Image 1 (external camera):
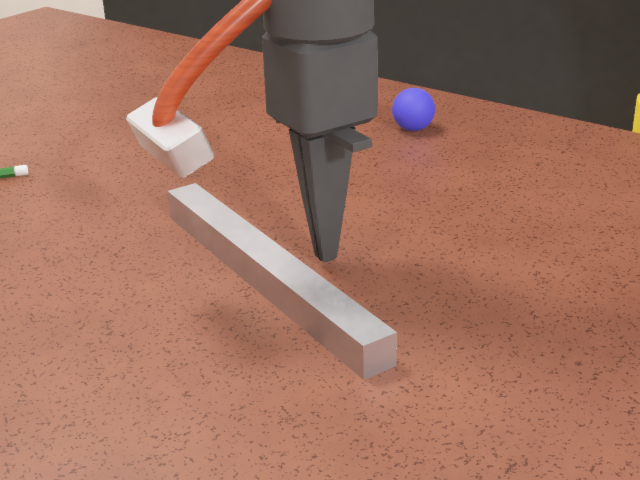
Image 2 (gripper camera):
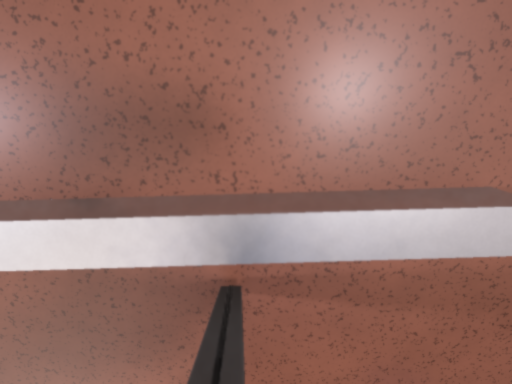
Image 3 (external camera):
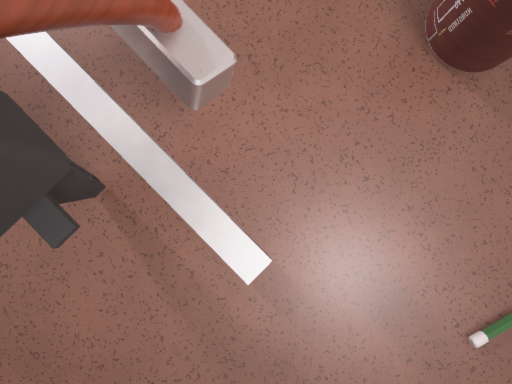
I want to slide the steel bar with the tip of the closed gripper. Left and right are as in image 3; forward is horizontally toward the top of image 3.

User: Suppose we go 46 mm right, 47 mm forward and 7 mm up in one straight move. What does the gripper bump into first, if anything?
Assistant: The steel bar
